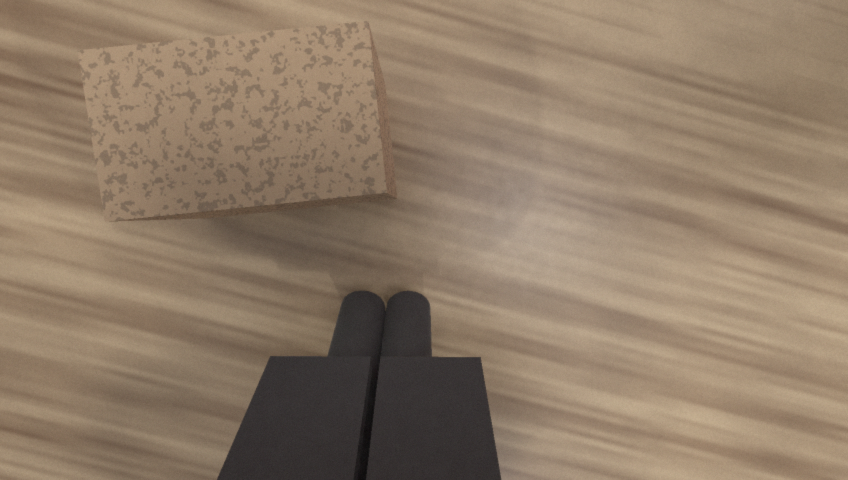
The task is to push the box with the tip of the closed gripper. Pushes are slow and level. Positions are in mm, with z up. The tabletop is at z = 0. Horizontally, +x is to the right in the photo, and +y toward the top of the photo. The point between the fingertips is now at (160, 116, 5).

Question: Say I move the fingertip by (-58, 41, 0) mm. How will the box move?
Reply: It slides, and turns clockwise by about 30° (seen from above).
